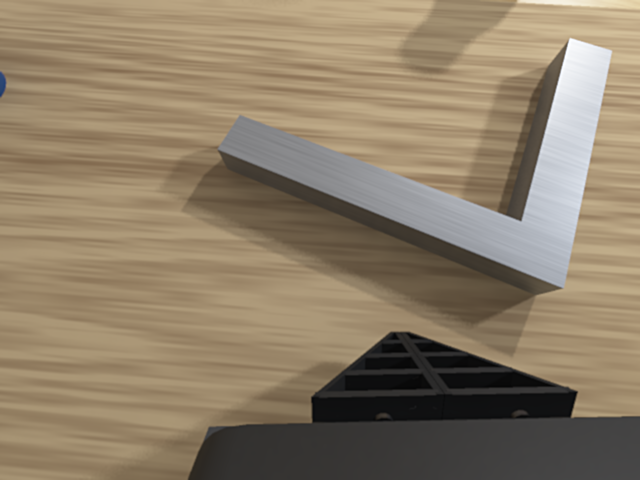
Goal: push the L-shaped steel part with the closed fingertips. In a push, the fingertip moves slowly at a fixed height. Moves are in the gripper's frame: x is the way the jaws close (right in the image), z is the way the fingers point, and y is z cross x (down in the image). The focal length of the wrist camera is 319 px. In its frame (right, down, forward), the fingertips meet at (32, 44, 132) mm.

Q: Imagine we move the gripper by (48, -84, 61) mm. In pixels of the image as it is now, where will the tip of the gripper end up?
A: (471, 135)

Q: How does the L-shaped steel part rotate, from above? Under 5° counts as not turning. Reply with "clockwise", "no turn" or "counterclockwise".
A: no turn

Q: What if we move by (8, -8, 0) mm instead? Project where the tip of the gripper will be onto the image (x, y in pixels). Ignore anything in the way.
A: (419, 328)
